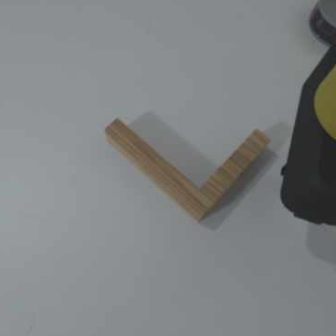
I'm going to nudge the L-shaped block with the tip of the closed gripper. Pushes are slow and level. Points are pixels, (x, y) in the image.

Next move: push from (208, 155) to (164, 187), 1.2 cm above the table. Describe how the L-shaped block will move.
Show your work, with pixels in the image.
In the image, it goes mostly left.
The center of mass is at (187, 169).
The push's line passes through the center of mass.
Pushing left, through the center of mass, slides it with almost no turn.
Answer: It slides along with almost no turn.
